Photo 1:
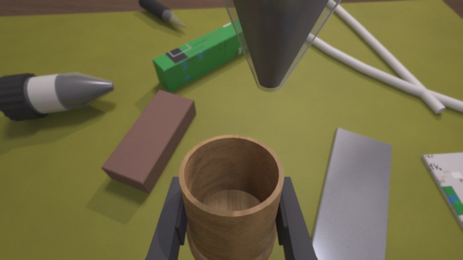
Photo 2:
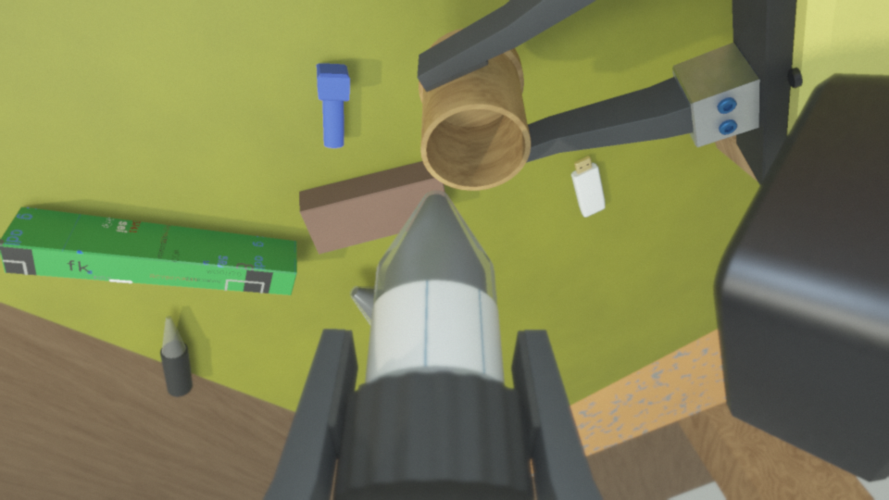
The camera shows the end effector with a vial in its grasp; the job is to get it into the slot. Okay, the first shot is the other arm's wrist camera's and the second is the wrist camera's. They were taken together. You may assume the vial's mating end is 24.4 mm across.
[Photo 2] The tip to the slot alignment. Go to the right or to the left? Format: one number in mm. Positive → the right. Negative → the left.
10.4
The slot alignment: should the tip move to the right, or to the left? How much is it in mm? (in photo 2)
10.4 mm right
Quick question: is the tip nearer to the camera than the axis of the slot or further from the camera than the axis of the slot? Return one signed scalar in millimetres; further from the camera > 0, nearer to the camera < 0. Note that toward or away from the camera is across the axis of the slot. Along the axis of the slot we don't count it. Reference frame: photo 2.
-5.7
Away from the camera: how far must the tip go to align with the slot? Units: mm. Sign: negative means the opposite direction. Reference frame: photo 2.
5.7
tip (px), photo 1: x=269, y=85
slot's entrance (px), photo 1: x=231, y=169
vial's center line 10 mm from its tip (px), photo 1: x=273, y=46
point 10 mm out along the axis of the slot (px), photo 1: x=231, y=144
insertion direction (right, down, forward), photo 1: [0.00, 0.76, 0.65]
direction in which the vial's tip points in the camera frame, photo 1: [0.00, 0.76, 0.65]
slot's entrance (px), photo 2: x=475, y=151
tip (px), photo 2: x=436, y=199
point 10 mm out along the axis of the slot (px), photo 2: x=477, y=176
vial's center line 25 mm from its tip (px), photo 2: x=435, y=287
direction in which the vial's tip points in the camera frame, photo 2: [-0.01, -0.79, 0.62]
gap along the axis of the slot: 23.5 mm
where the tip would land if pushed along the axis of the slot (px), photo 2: x=436, y=136
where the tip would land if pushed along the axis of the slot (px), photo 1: x=261, y=151
